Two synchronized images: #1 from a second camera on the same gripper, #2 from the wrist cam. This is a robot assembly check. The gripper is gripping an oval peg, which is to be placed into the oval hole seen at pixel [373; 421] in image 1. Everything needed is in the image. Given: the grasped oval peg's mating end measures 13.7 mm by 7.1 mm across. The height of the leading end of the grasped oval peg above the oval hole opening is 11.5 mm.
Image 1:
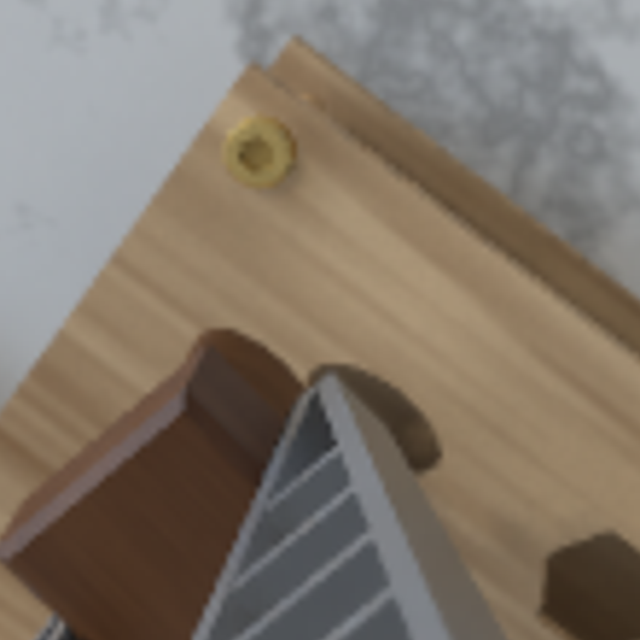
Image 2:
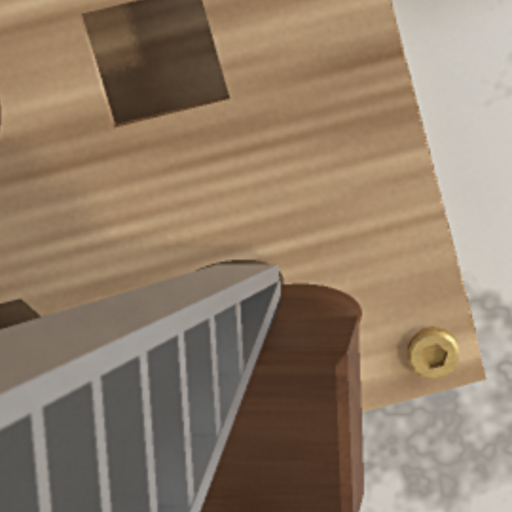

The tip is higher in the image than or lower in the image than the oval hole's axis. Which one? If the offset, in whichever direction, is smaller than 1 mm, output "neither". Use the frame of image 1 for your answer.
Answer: higher
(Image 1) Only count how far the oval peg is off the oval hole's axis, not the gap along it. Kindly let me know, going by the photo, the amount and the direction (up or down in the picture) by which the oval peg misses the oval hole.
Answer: Up, 6.4 mm
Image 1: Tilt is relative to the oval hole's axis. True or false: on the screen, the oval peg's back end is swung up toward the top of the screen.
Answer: False
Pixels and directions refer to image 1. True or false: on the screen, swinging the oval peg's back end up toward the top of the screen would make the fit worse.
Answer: False
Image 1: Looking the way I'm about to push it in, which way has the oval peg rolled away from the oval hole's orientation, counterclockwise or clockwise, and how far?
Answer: Clockwise, 13°.
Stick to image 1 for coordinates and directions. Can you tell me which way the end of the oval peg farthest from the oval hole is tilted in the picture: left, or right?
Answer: Right
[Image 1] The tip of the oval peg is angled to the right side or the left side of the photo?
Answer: It is angled to the left side.
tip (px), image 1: (256, 390)
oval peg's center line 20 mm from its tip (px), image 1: (212, 493)
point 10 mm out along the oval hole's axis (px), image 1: (345, 460)
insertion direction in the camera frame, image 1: [0.12, -0.18, 0.98]
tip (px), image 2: (302, 312)
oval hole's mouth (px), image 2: (224, 292)
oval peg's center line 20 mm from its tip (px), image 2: (271, 389)
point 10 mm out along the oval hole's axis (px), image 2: (218, 322)
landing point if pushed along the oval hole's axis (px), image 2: (304, 278)
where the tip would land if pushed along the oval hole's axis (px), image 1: (293, 349)
